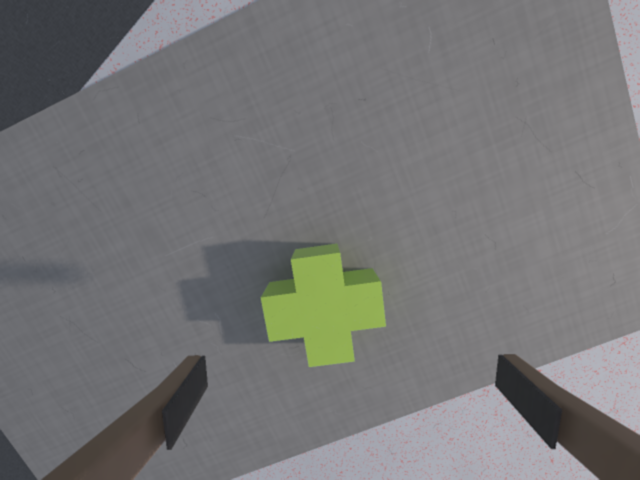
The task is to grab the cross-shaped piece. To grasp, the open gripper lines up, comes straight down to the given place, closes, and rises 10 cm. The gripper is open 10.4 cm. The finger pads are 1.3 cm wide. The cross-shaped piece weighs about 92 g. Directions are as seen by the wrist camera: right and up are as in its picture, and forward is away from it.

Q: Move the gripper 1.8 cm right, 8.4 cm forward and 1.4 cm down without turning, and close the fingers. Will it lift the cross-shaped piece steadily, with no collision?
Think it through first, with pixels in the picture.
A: Open fingertips: [284, 332] and [442, 331]
Their height above the table: 2.1 cm
Way in: a finger hits the cross-shaped piece at [282, 339].
Answer: No.

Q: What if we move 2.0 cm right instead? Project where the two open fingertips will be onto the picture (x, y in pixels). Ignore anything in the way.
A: [261, 370] and [550, 369]

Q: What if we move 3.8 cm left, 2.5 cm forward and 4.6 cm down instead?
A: [146, 445] and [376, 445]

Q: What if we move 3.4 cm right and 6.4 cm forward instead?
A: [307, 319] and [484, 319]

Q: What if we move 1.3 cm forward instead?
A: [219, 356] and [475, 355]
